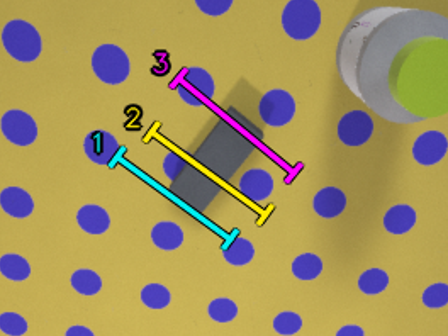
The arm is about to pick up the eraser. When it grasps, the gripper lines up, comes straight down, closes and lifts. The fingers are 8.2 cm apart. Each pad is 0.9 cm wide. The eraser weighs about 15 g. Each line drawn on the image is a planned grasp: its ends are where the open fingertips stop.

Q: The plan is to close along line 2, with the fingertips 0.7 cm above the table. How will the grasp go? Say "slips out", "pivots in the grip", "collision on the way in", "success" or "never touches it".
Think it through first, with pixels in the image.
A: Open fingertips: (151, 132) and (265, 214)
Way in: clear.
The fingers overlap it by 0.6 cm from their tips.
Width at the pads: 2.3 cm
Once gripped, the pads press on it head-on.
Weight: about 15 g
Center of mass: (215, 161), 0.8 cm horizontally from the middle of where it's gripped
The pads can hold that.
Answer: success
